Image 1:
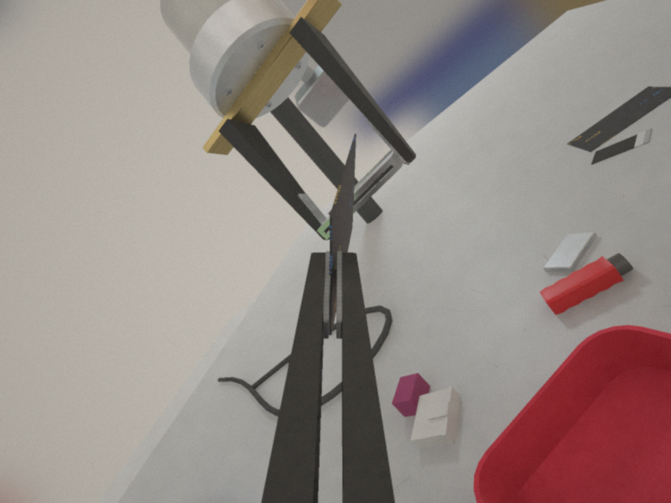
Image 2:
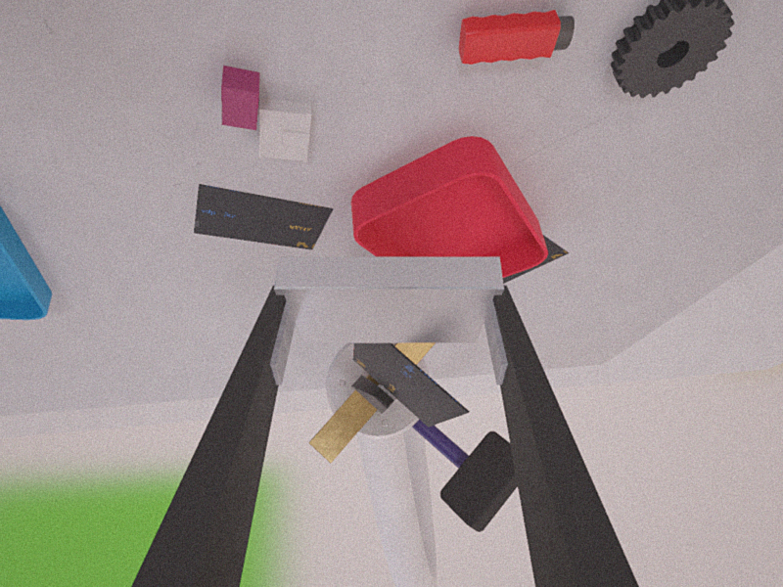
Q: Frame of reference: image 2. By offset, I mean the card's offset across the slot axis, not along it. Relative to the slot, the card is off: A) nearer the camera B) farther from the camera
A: A
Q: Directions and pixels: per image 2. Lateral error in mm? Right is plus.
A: 7.9 mm
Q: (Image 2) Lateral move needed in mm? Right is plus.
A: -7.9 mm
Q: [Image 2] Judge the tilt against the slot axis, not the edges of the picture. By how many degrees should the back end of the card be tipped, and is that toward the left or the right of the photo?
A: 5.9°, toward the right.
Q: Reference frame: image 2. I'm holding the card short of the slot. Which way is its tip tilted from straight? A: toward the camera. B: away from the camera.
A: A
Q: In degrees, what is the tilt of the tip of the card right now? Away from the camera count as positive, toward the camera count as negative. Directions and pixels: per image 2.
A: -10.9°
